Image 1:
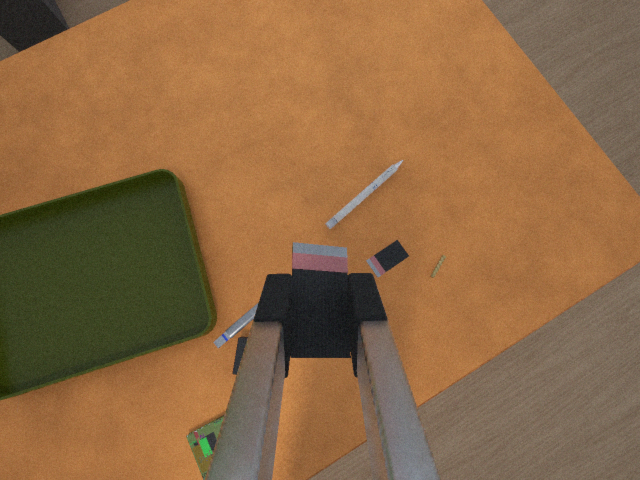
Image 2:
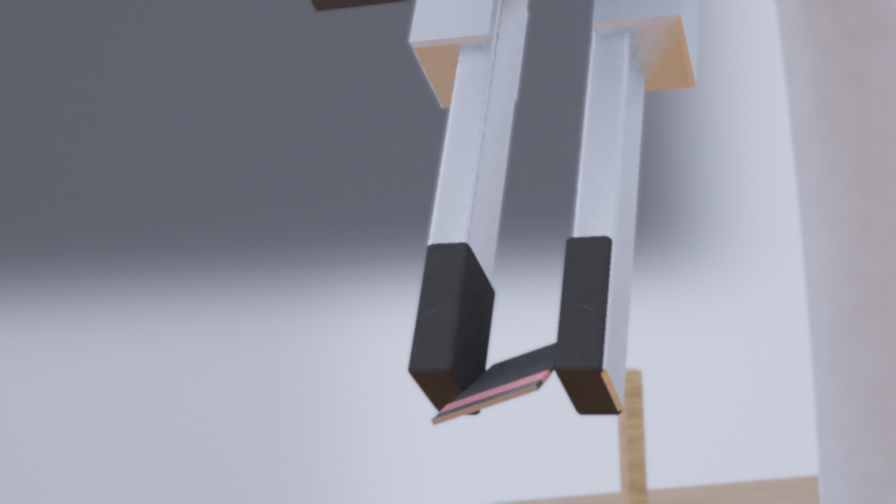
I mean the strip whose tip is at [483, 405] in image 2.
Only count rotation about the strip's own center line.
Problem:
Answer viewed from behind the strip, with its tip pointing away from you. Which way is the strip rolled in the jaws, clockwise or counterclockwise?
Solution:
clockwise
